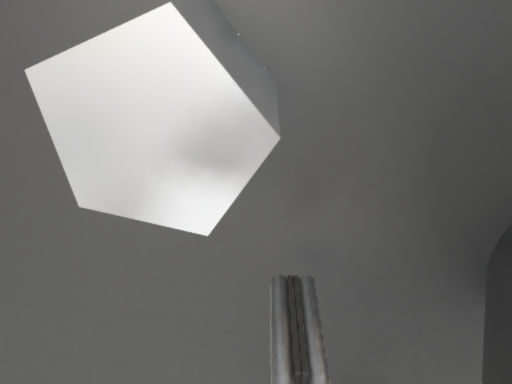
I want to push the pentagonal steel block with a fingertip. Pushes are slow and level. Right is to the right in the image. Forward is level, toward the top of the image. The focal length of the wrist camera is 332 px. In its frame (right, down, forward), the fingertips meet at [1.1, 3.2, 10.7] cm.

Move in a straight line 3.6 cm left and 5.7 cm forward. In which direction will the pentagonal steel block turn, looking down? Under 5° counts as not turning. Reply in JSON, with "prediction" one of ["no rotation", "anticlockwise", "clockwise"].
{"prediction": "clockwise"}

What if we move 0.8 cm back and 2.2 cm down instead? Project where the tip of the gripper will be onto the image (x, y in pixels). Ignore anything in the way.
[287, 260]

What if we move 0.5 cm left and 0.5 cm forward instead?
[275, 277]

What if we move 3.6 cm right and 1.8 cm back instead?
[391, 328]

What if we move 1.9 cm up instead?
[295, 343]

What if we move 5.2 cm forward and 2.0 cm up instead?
[315, 180]

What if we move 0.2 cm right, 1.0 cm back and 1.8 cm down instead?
[293, 272]

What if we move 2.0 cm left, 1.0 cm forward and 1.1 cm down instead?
[230, 242]
